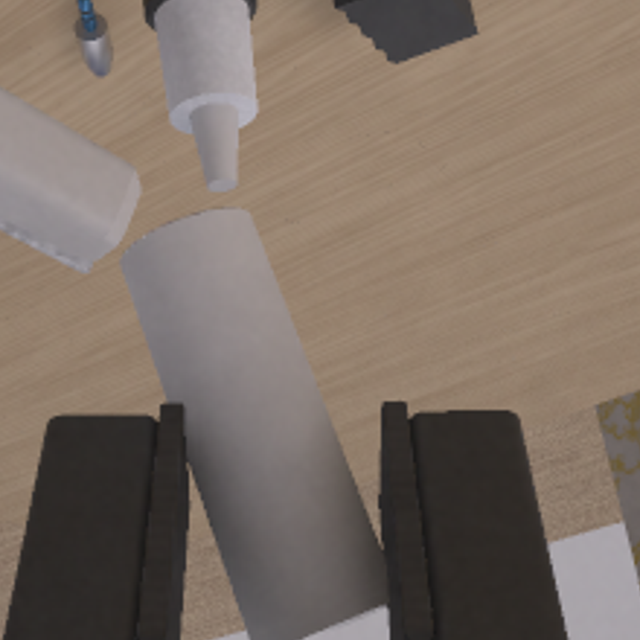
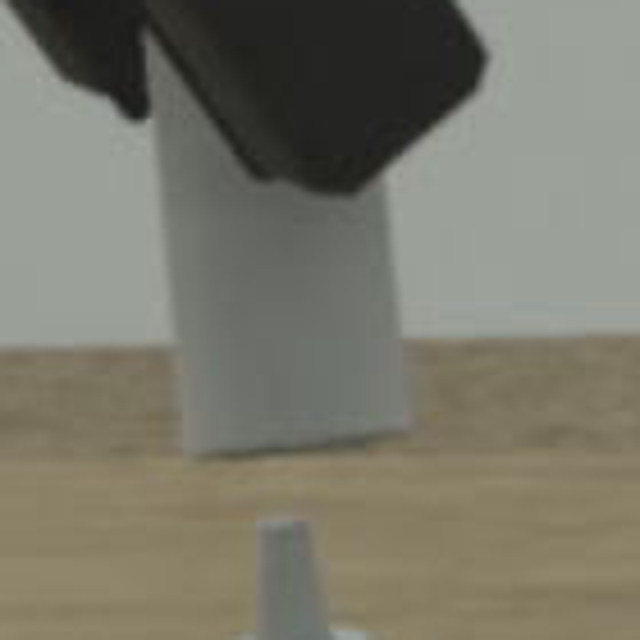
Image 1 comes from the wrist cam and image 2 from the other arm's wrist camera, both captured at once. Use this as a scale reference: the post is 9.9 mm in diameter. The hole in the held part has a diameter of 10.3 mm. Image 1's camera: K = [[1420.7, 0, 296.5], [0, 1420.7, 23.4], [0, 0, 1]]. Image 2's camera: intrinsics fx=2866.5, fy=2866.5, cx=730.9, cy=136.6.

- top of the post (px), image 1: [222, 185]
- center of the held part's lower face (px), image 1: [185, 237]
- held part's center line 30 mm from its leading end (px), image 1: [299, 549]
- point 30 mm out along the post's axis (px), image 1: [260, 499]
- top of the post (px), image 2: [281, 520]
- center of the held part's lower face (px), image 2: [299, 449]
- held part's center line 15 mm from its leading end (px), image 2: [273, 195]
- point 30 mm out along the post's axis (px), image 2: [232, 21]
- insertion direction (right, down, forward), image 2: [0.08, 0.99, 0.11]
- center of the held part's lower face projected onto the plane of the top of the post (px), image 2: [307, 532]
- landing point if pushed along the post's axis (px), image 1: [180, 190]
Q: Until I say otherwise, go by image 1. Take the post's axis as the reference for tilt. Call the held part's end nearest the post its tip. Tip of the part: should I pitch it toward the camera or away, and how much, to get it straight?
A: Away, 6°
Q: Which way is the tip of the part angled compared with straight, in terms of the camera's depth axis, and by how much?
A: Toward the camera, 6°
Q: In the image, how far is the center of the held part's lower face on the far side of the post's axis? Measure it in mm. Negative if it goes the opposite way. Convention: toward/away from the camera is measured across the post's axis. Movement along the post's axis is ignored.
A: -0.2
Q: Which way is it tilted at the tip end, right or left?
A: left
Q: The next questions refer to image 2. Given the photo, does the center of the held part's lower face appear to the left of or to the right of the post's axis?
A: right
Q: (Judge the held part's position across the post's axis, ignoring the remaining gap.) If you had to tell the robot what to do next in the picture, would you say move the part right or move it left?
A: I'd say move it left.
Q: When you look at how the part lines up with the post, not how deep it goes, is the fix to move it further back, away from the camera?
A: Yes
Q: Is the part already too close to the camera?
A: Yes
